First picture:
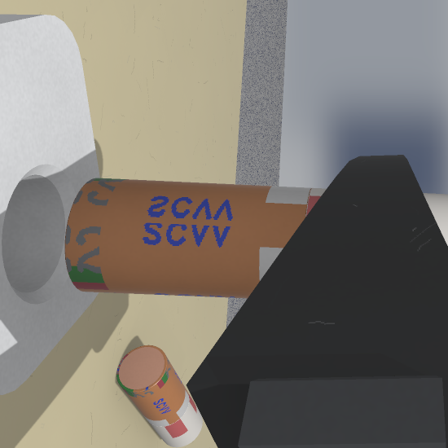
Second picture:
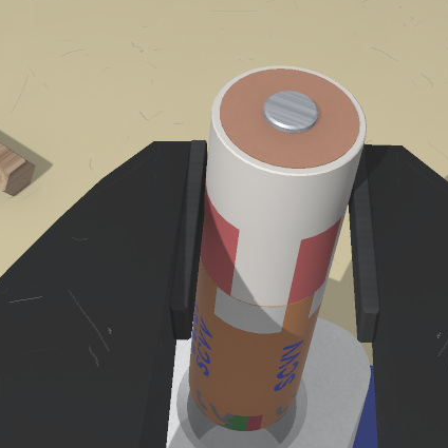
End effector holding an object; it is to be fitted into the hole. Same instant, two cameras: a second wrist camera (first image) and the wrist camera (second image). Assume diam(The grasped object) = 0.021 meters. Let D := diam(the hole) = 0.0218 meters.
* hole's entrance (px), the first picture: (45, 233)
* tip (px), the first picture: (91, 234)
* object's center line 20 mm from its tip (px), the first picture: (199, 238)
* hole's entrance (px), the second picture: (242, 399)
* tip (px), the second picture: (244, 377)
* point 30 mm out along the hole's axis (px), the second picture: (248, 314)
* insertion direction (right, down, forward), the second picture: [-0.07, 0.76, 0.65]
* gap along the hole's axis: 9 mm
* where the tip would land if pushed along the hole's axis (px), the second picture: (242, 399)
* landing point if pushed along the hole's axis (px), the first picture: (44, 233)

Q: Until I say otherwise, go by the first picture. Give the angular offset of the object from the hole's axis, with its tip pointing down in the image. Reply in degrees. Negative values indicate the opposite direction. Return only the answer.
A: -2.1

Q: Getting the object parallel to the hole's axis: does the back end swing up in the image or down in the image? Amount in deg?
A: 2.1° up

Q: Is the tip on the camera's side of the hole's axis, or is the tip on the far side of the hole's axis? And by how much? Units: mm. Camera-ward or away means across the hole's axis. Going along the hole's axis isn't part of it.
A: 0 mm

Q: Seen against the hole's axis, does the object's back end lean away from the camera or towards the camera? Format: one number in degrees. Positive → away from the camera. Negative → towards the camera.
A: 2.3

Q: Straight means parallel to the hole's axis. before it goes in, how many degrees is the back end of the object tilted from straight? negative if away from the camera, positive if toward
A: -2.3°
